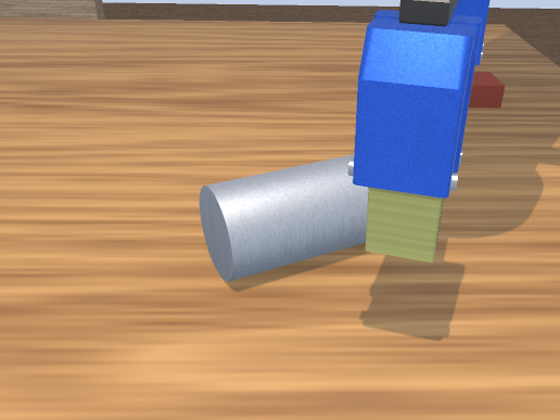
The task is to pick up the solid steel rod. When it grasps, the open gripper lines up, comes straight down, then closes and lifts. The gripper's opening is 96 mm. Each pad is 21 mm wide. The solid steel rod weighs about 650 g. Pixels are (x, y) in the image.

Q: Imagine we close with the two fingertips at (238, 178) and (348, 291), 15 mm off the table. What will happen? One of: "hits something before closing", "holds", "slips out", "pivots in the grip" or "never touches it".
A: holds
